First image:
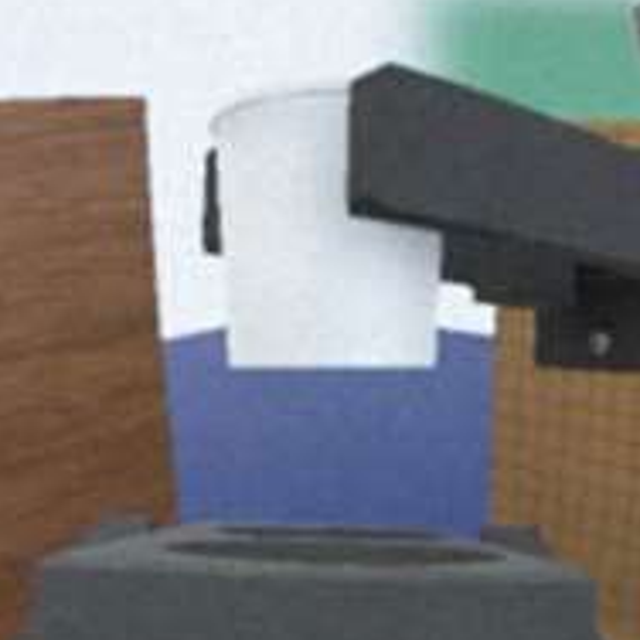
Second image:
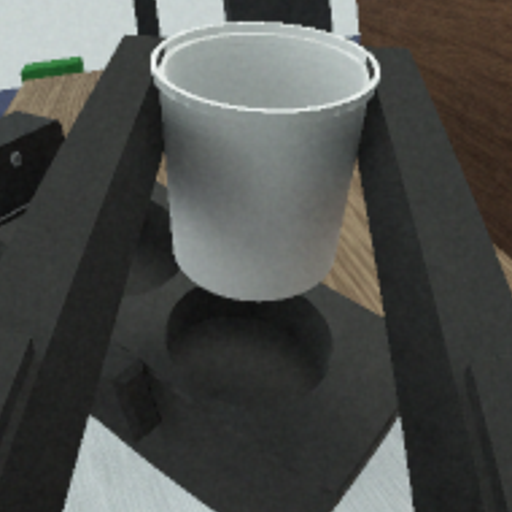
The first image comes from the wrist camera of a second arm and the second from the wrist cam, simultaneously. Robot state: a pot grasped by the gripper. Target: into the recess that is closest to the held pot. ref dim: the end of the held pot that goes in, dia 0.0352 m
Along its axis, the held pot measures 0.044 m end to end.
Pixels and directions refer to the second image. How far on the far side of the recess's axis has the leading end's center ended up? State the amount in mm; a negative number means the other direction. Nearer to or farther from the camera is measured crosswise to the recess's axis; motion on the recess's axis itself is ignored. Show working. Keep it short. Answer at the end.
The second image: leading end at (254, 246), recess at (250, 337)
The first image: leading end at (332, 366), recess at (330, 533)
Let g be the gap along the axis, d the offset away from the second image's camera, and s the offset to the right in the second image
s ≈ -3.8 mm
In the second image it looks 19.6 mm out along the axis: 0.61 g + 0.79 d + 0.01 s = 19.6
In the first image it looks 28.6 mm out along the axis: 1.0 g - 0.02 d + 0.04 s = 28.6
Solving: g = 28.8 mm, d = 2.6 mm
Answer: 2.6

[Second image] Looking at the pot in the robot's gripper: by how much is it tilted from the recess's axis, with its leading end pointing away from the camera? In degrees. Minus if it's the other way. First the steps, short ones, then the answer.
Leading end at (254, 246)
30 mm back along its center line: (261, 126)
If it were straight, that would be at (277, 136)
The difference has a component of 8.4 px further from the camera
At about 2.92 px/mm, that's 8.4 / 2.92 = 2.9 mm
Its rear end leans asin(2.9 / 30) = 6° that way, so its leading end points nearer to the camera
Answer: -6

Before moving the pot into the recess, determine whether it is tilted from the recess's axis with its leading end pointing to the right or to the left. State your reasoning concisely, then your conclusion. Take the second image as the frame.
Leading end at (254, 246)
30 mm back along its center line: (261, 126)
If it were straight, that would be at (277, 136)
The difference has a component of 18.3 px to the left
At about 5.16 px/mm, that's 18.3 / 5.16 = 3.5 mm
Its rear end leans asin(3.5 / 30) = 7° that way, so its leading end points to the right
Answer: Right

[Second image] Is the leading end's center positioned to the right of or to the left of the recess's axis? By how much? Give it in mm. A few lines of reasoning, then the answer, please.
Leading end at (254, 246), recess at (250, 337)
Gap along the axis ≈ 28.9 mm
Pushed straight in, it lands at (237, 326)
Its miss has a component of 15.5 px to the left
Scale that way ≈ 4.11 px/mm
Offset = 15.5 / 4.11 = 3.8 mm
Answer: Left, 3.8 mm
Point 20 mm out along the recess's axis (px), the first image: (333, 419)
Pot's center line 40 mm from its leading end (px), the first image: (331, 140)
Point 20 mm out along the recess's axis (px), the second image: (263, 284)
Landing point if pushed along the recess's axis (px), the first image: (327, 534)

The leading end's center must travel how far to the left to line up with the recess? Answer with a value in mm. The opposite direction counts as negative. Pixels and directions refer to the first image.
-0.5
